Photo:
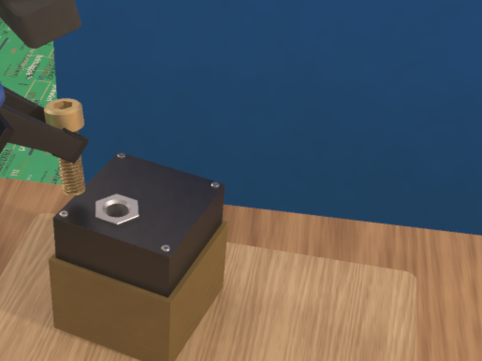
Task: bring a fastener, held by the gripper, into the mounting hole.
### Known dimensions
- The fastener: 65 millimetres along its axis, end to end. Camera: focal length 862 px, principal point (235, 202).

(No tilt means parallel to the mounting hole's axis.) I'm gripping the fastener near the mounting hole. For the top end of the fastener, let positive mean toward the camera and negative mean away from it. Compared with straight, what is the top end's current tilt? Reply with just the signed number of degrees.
-8

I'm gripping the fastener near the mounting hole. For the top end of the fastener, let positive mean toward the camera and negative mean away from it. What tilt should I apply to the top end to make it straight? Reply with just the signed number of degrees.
8

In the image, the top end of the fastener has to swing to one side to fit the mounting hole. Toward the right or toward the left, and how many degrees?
Toward the right, 4°

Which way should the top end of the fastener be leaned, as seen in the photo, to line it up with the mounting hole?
Right

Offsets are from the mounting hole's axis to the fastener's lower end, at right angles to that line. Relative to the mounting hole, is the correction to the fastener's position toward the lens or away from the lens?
Toward the lens

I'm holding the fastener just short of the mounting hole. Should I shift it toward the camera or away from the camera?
I should shift it toward the camera.

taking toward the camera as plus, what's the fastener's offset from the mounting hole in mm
-11.6 mm

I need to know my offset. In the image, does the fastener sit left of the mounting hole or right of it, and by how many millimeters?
Left of it, 28.9 mm

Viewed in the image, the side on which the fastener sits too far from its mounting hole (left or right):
Left
